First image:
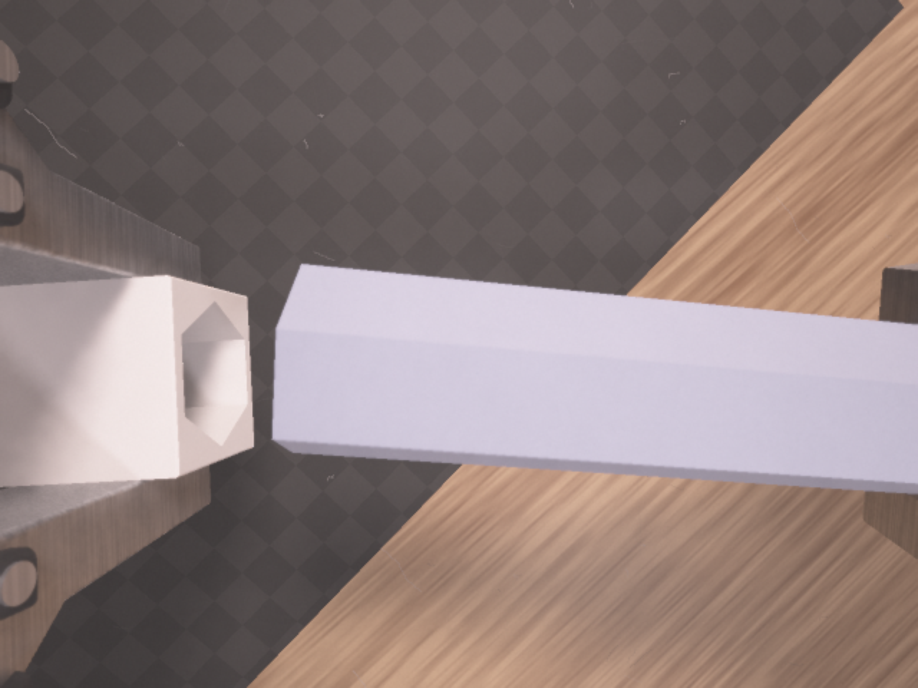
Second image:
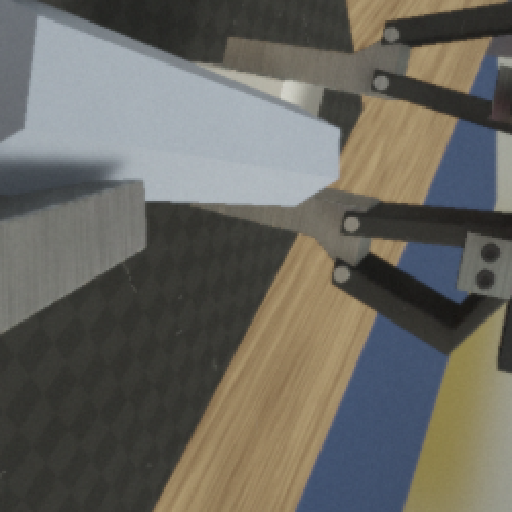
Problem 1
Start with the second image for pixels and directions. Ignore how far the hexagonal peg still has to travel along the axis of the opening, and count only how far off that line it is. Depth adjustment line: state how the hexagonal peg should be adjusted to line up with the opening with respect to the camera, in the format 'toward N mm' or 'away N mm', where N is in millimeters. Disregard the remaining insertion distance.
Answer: away 26.4 mm
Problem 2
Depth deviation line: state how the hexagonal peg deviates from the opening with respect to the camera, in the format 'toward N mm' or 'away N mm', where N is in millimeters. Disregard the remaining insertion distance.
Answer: toward 26.4 mm
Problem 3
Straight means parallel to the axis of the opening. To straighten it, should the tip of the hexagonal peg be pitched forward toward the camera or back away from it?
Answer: The tip should be pitched back away from the camera.
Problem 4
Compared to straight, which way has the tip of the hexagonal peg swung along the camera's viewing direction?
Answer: Toward the camera
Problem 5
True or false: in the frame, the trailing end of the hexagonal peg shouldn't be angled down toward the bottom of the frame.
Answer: False
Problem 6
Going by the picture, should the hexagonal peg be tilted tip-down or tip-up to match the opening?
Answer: tip-up
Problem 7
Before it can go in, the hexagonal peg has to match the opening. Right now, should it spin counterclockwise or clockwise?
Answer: clockwise
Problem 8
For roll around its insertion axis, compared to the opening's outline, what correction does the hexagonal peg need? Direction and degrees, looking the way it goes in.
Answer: Clockwise 13°
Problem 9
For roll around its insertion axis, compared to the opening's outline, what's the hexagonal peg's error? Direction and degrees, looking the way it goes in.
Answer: Counterclockwise 13°
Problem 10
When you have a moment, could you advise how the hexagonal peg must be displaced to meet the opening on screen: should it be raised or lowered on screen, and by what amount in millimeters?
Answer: Raised, 12.3 mm
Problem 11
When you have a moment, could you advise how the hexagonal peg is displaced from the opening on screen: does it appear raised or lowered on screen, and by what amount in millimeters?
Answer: Lowered, 12.3 mm
